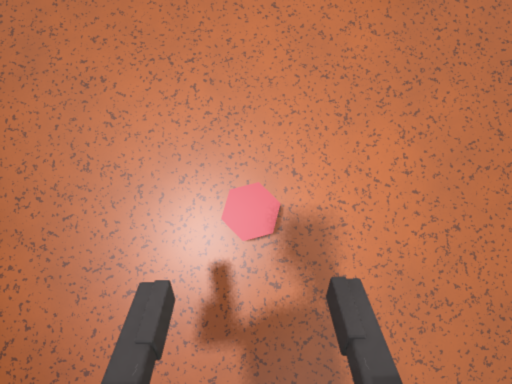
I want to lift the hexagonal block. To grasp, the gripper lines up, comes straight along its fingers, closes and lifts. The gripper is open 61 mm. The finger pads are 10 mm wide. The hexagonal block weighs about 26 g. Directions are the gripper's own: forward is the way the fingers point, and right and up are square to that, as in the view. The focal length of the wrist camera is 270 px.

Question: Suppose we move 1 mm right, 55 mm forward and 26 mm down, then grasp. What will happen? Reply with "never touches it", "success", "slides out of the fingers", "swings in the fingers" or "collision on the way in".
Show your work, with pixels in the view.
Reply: Open fingertips: (202, 237) and (301, 235)
Their height above the table: 28 mm
Way in: clear.
The fingers overlap it by 3 mm from their tips.
They meet a corner or a slope.
That's too steep for friction to hold.
Answer: slides out of the fingers
